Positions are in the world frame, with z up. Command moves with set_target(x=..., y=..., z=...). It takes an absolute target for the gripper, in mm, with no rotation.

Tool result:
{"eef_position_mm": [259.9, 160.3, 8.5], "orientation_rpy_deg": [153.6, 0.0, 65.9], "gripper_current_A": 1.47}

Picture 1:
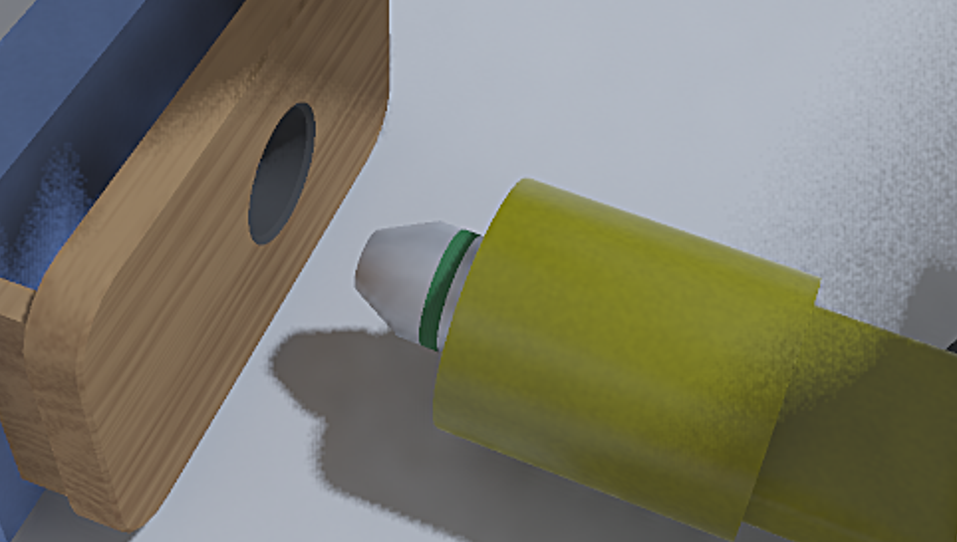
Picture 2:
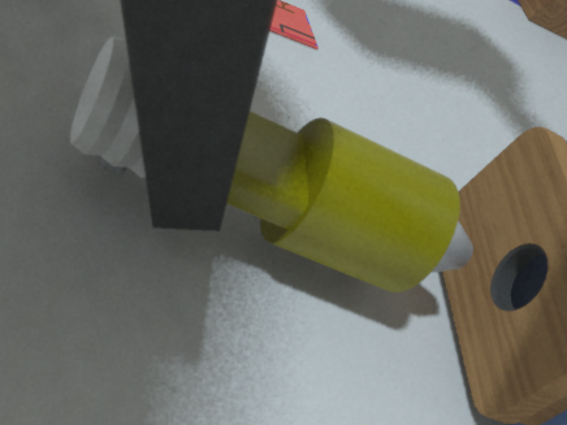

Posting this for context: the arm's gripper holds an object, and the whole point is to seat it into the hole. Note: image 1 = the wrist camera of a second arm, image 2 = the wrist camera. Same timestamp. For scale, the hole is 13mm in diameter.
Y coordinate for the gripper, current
160.3
